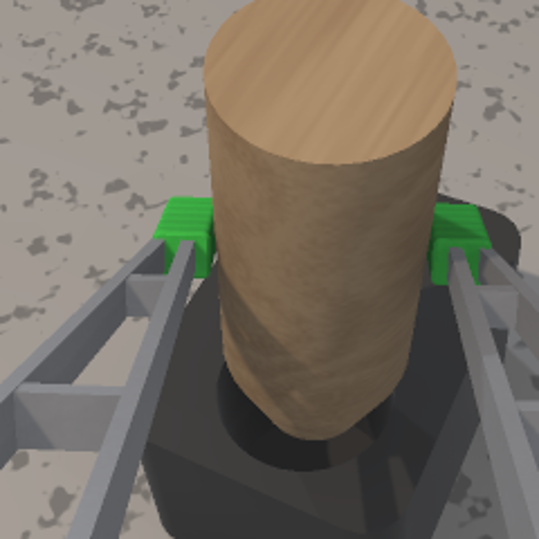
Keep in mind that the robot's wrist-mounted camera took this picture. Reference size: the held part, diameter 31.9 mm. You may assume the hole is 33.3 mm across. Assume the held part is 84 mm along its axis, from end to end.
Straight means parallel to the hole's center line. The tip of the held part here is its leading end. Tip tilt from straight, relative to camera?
3° away from the camera.
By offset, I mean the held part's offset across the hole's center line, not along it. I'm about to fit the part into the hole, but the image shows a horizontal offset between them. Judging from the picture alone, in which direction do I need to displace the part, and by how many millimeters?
Left, 1.5 mm.
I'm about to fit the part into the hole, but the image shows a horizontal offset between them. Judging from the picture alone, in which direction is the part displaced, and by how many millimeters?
Right, 1.5 mm.
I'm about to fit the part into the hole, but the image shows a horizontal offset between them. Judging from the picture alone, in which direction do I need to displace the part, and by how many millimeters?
Left, 1.5 mm.
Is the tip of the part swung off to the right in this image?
No.
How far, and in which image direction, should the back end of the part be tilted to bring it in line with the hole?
4° to the left
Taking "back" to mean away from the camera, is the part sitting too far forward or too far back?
too far forward
